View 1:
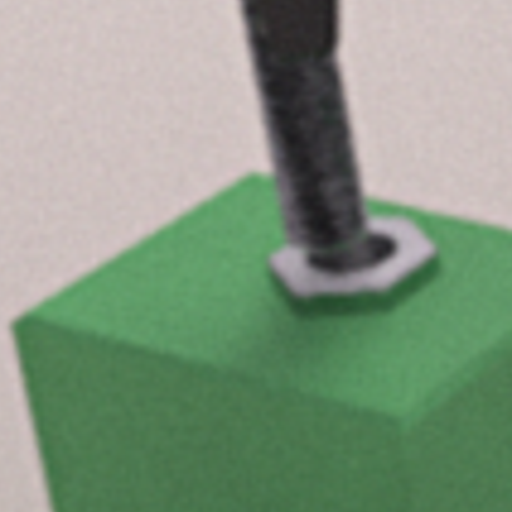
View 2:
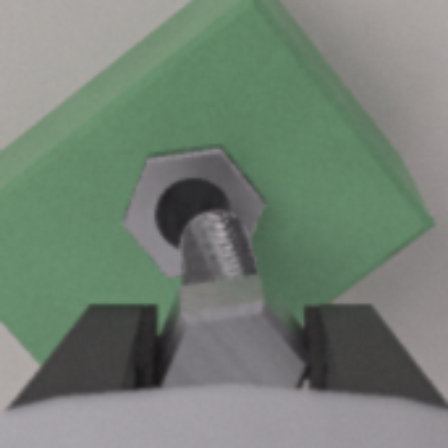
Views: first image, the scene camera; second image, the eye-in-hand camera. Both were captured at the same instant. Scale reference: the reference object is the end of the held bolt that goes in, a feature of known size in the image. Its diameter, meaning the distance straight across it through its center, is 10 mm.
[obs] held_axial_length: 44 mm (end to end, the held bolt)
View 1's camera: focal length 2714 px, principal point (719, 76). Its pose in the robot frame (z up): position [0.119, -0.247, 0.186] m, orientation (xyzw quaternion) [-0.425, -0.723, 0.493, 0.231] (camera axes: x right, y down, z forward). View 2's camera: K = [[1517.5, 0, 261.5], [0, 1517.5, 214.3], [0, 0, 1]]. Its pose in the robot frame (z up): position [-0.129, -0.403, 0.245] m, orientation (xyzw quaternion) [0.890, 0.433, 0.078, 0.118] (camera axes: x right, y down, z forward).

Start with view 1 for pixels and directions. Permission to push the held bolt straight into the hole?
No. Swing the held bolt's rear end 2° further from the camera, pivoting on its tip. Move the held bolt 2.2 mm to the right and 3.4 mm further from the camera. Then push it straight in.

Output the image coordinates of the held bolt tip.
(328, 232)

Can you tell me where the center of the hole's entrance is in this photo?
(351, 252)

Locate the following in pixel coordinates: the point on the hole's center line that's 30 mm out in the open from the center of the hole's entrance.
(313, 14)

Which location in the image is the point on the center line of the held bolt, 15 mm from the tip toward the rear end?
(305, 116)

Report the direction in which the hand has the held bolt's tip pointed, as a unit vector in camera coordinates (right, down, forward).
[0.10, 0.89, 0.45]

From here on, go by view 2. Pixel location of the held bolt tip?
(215, 243)

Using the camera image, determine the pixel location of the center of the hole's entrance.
(193, 215)

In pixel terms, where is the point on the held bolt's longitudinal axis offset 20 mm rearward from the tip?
(222, 296)

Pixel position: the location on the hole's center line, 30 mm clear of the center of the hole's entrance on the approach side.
(191, 285)

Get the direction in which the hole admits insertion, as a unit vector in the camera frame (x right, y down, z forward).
[-0.04, -0.28, 0.96]

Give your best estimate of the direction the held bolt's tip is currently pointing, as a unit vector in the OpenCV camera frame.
[-0.07, -0.31, 0.95]

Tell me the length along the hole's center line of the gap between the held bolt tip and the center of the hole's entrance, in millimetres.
4.7

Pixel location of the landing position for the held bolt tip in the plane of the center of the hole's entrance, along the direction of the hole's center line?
(215, 233)

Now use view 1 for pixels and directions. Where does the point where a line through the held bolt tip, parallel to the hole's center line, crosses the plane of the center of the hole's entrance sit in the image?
(334, 268)

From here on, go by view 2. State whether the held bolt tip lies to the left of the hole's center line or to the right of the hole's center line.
Right

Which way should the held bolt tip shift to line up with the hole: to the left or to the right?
Left
